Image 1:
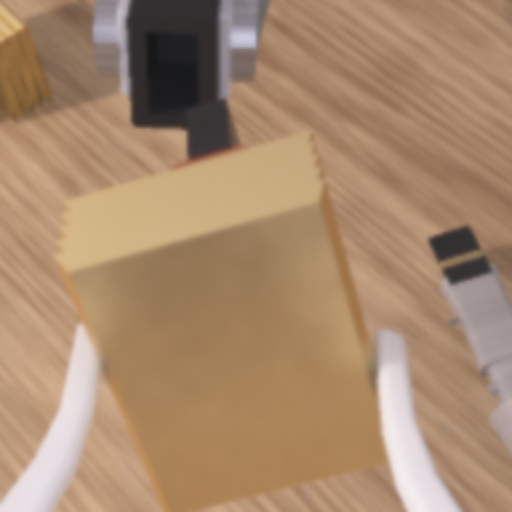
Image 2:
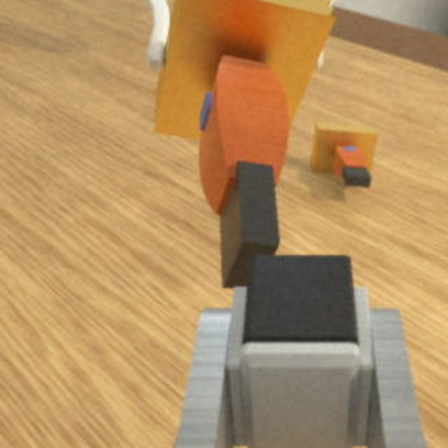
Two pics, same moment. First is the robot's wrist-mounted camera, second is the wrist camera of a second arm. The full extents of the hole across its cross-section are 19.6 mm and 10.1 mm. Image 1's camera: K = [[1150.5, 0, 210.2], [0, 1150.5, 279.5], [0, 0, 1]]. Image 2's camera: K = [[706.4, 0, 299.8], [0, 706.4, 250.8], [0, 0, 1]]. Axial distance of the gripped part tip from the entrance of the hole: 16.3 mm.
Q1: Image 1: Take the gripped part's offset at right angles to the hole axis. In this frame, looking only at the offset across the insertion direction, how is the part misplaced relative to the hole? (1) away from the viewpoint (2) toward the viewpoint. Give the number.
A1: 1
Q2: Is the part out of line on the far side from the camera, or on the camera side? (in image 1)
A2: On the far side from the camera, 2 mm.
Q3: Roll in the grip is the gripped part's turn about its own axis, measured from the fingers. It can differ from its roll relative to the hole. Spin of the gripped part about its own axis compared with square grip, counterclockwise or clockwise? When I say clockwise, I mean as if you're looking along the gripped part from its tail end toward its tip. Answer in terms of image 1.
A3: counterclockwise
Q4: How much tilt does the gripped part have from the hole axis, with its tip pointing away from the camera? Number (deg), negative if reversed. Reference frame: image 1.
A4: 16
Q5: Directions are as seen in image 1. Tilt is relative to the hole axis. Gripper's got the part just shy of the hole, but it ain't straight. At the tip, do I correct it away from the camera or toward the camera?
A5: Toward
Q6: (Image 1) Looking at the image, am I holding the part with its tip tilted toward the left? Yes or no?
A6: Yes
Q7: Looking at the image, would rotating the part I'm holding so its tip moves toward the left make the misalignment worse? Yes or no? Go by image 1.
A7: Yes
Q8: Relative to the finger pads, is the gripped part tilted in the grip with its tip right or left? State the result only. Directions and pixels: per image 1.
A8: left
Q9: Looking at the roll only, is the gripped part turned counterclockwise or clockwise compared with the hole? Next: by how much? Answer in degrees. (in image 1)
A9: counterclockwise, 17°
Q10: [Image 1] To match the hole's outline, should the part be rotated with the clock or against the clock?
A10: with
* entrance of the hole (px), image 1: [172, 75]
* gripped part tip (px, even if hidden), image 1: [219, 142]
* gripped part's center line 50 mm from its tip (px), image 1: [230, 277]
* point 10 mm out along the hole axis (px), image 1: [168, 106]
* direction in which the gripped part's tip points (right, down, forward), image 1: [-0.03, -0.51, 0.86]
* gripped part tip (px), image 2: [250, 267]
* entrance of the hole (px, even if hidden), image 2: [300, 312]
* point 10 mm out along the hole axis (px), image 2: [300, 276]
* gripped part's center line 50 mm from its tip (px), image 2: [239, 100]
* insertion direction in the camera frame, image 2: [0.00, 0.63, -0.78]
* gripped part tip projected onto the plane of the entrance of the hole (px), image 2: [245, 325]
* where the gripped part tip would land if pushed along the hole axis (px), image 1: [224, 90]
